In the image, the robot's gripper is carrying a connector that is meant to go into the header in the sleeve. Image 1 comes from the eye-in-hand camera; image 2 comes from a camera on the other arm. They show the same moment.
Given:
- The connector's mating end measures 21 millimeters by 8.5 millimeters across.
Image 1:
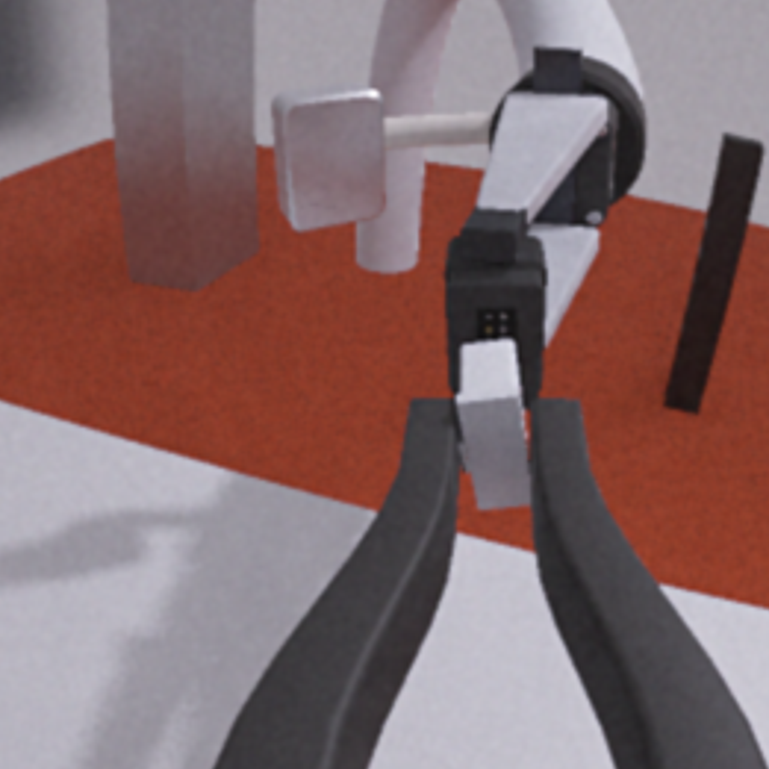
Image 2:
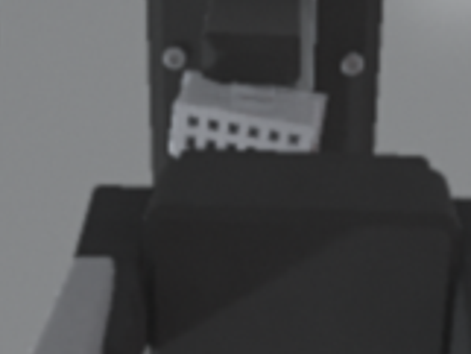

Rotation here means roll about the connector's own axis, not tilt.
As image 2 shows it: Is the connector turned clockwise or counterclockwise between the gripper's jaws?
Clockwise
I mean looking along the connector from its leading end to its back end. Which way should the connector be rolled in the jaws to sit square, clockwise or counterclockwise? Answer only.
Counterclockwise
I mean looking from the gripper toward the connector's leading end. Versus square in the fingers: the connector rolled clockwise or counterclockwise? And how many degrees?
Counterclockwise, 7°
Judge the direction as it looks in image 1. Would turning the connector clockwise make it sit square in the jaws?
Yes
